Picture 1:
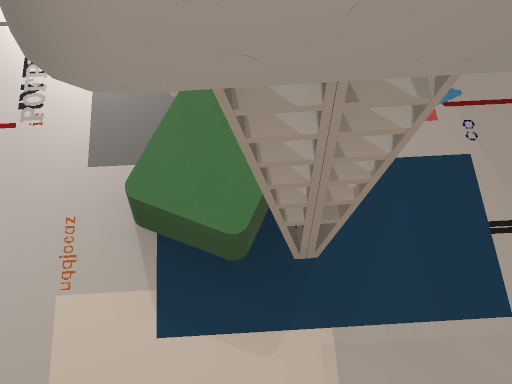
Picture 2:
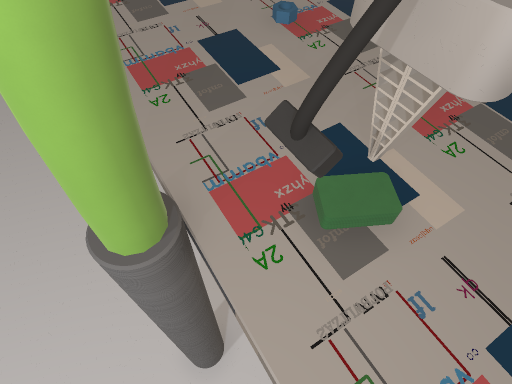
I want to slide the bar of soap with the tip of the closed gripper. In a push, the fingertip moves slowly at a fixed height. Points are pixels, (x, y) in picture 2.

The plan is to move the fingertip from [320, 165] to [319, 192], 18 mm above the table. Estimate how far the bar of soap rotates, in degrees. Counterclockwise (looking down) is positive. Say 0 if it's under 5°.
21
